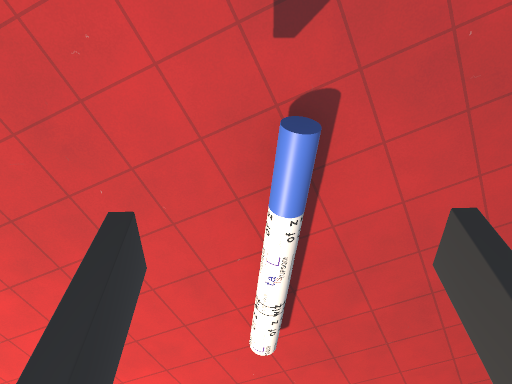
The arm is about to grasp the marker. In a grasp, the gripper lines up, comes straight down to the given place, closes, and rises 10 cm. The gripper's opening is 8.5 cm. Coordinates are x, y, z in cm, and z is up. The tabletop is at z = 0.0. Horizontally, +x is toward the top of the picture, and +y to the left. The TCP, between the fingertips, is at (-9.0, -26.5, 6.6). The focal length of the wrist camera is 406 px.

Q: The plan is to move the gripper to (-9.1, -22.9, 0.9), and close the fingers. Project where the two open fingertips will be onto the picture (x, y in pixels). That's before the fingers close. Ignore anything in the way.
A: (82, 148) and (294, 146)

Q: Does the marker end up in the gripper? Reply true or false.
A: false

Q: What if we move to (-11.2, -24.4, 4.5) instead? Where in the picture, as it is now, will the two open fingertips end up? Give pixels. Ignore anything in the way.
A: (105, 248) and (343, 245)

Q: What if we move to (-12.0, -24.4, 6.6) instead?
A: (91, 311) and (353, 308)

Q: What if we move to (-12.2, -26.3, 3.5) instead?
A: (165, 251) and (382, 248)

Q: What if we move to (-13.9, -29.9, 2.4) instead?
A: (257, 261) and (451, 259)
